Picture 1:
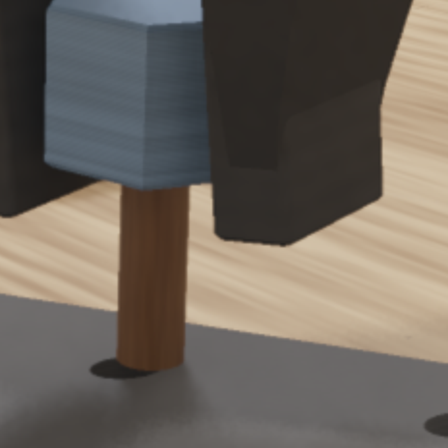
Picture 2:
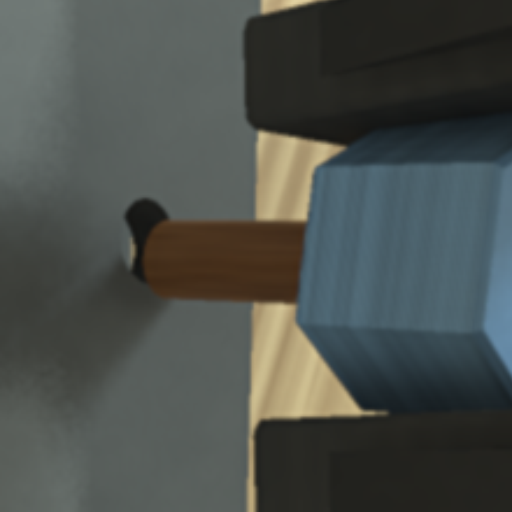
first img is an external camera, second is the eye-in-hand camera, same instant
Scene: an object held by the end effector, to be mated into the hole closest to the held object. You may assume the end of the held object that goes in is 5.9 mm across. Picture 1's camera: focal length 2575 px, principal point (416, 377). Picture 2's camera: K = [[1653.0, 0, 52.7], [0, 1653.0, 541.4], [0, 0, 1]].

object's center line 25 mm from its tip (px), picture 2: (460, 266)
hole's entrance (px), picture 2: (148, 241)
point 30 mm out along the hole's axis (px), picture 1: (103, 23)
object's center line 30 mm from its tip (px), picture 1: (160, 20)
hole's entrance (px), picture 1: (126, 367)
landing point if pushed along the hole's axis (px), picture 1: (150, 363)
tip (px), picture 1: (150, 357)
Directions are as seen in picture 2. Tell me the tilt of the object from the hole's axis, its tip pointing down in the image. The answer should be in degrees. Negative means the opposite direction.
-6
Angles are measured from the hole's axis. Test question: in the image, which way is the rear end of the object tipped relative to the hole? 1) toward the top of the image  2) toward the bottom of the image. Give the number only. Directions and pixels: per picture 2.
2
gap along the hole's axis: 0.5 mm
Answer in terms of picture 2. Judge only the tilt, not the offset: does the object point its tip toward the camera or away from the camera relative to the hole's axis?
away
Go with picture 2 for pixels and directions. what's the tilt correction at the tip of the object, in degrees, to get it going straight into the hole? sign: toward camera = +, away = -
+2°
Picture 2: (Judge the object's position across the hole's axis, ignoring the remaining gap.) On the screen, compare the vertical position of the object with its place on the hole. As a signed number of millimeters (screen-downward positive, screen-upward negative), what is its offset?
+1.6 mm
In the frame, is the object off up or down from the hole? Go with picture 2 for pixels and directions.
down
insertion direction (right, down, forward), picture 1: [0.03, 0.95, 0.31]
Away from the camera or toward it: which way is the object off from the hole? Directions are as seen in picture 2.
away
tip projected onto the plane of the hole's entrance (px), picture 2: (164, 260)
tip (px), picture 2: (169, 259)
